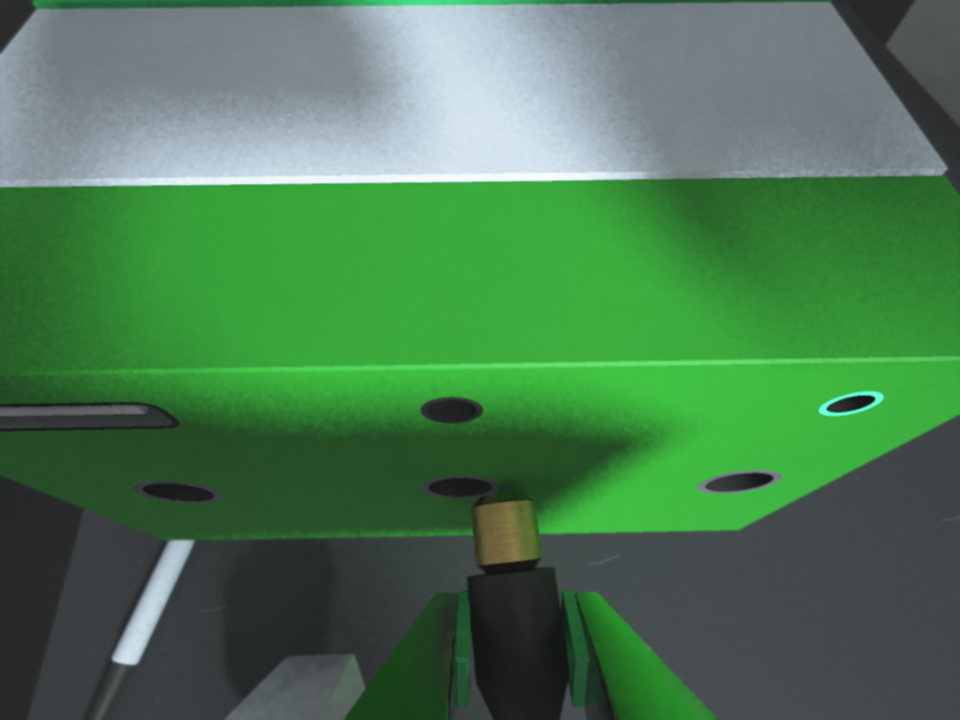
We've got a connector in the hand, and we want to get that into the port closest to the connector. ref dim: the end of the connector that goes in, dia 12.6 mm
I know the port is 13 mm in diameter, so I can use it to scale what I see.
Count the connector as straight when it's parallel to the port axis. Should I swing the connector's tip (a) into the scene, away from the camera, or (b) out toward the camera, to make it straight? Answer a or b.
a
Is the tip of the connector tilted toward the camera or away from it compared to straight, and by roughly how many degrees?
Toward the camera, 10.2°
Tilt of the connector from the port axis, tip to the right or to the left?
left
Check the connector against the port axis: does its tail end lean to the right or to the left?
right
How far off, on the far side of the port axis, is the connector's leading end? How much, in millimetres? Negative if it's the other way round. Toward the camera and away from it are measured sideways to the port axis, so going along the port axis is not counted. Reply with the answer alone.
-2.5
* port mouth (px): (460, 487)
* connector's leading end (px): (501, 495)
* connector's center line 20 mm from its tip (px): (514, 607)
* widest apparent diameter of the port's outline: 64 px
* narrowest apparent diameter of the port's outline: 19 px
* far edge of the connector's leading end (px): (500, 497)
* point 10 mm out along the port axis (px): (460, 538)
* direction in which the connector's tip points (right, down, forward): [-0.11, -0.93, 0.35]
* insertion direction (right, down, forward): [-0.02, -0.86, 0.51]
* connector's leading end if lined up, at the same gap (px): (460, 499)
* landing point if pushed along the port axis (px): (500, 483)
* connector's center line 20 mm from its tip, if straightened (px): (505, 607)
